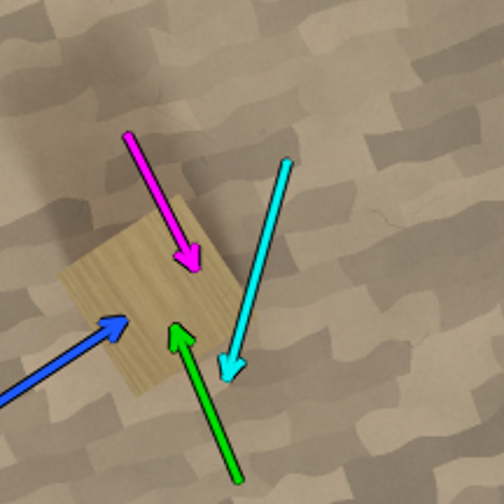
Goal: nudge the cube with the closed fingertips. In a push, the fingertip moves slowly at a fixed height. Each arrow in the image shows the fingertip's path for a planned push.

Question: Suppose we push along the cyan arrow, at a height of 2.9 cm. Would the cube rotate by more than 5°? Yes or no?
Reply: Yes

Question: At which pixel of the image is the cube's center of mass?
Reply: [161, 294]

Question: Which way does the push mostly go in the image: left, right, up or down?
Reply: down
